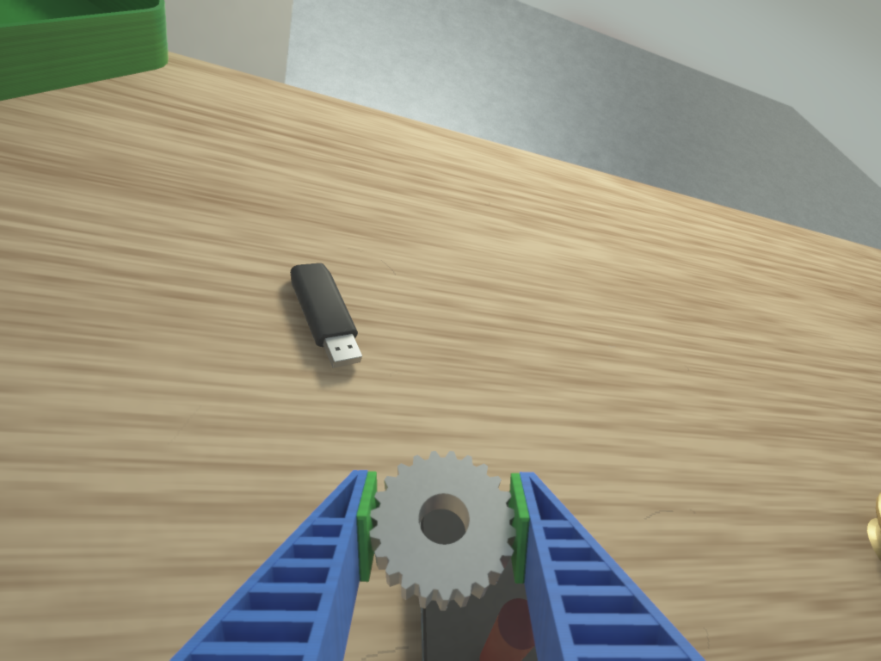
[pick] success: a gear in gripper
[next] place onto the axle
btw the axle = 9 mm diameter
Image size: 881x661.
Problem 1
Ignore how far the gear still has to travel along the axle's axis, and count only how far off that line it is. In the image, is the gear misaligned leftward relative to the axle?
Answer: Yes

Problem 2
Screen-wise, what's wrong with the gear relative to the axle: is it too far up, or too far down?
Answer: It's too far up on the screen.

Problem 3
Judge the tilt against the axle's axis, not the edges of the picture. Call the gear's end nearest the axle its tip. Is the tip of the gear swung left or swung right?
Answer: It's swung left.

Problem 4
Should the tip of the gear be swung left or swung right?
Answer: It should be swung right.

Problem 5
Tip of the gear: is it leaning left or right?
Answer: Left.
